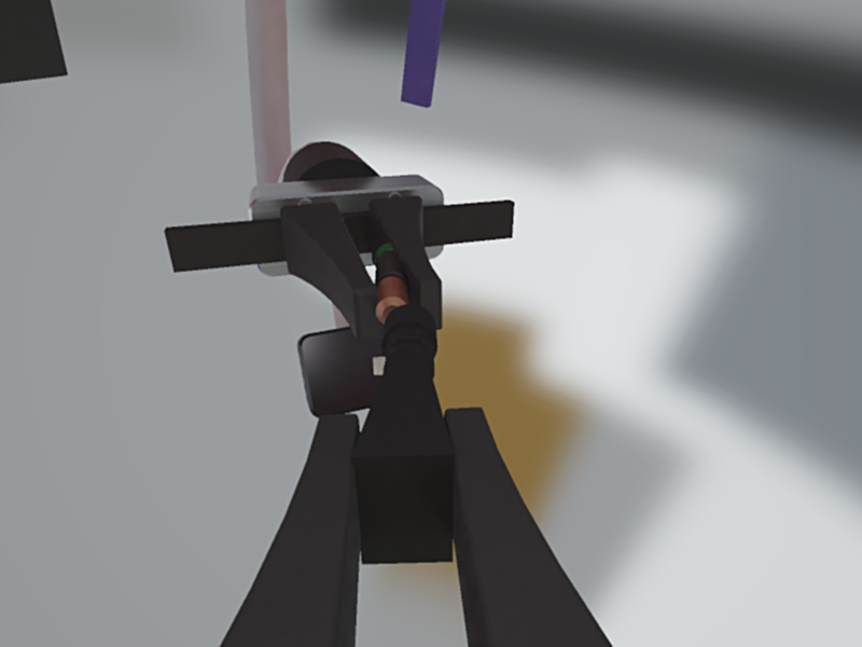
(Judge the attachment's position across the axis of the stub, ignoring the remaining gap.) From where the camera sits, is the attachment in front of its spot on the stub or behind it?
behind

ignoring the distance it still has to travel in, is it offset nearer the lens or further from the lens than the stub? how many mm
further from the lens, 3.0 mm

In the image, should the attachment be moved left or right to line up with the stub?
Left

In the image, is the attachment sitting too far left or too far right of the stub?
Right

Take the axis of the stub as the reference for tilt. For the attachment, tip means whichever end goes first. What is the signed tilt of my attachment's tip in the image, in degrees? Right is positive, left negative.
3°

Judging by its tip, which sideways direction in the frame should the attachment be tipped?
Left

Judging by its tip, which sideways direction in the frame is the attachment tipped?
Right
